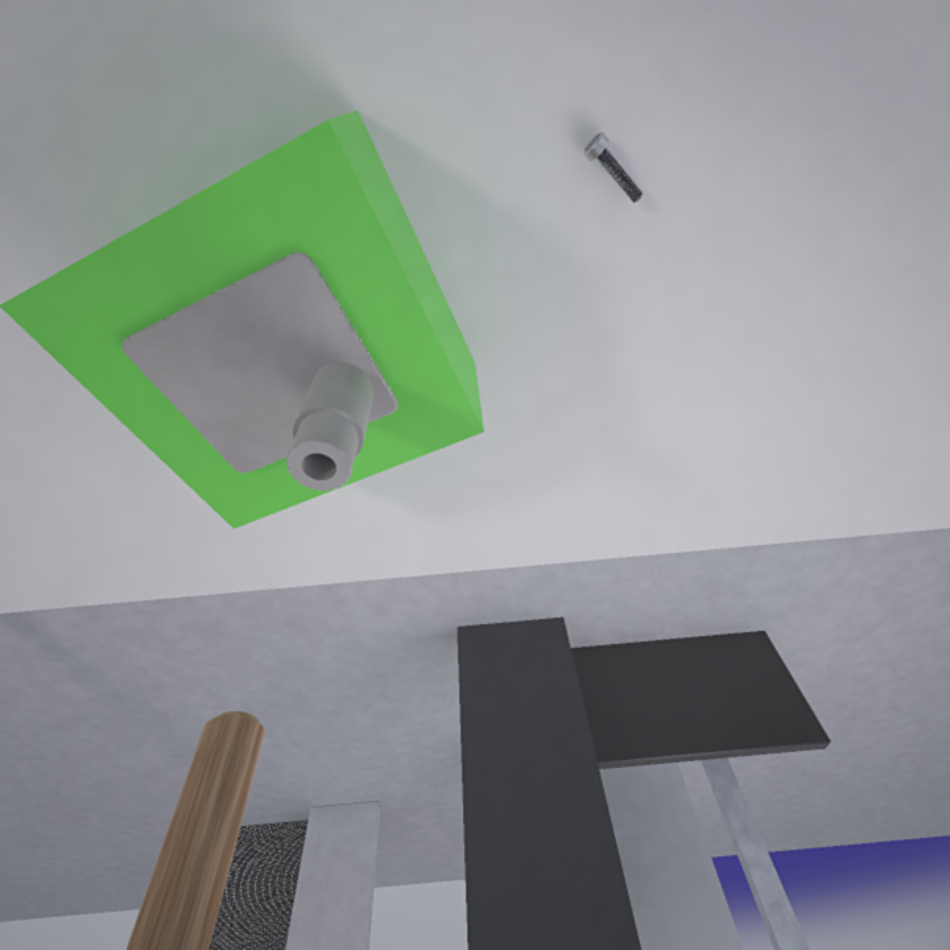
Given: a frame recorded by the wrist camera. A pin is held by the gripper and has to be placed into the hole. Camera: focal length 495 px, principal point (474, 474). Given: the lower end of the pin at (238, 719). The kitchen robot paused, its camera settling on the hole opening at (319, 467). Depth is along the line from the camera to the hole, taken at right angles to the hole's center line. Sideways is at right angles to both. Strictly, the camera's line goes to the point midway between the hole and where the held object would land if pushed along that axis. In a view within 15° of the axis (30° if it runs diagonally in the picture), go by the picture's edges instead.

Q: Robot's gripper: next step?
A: Swing the pin's tail end 2.8° towards the camera, pivoting on its tip. Shift the pin 0.9 mm away from the camera. Then push it straight in.
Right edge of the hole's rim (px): (336, 472)
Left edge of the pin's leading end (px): (218, 716)
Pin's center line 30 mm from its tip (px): (180, 909)
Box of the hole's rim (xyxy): [301, 453, 336, 480]
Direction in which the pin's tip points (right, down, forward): [-0.05, -0.66, 0.75]
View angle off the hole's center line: 39.3°
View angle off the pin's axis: 68.2°
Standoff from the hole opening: 87.7 mm
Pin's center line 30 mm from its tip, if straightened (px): (178, 907)
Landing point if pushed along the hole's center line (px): (318, 464)
